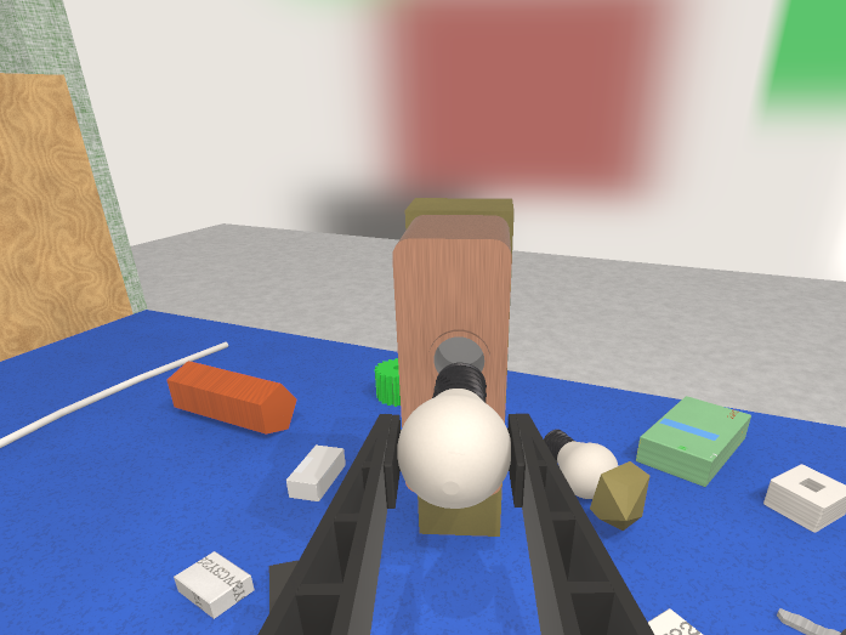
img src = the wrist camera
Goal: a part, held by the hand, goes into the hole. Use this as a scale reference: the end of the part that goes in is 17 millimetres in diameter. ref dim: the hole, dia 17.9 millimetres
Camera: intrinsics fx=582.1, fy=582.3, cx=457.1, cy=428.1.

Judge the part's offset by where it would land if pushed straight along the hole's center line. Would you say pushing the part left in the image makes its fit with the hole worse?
No
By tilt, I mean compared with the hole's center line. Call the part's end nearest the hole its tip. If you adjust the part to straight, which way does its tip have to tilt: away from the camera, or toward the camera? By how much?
Away from the camera, 5 degrees
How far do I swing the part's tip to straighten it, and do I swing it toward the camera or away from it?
5°, away from the camera
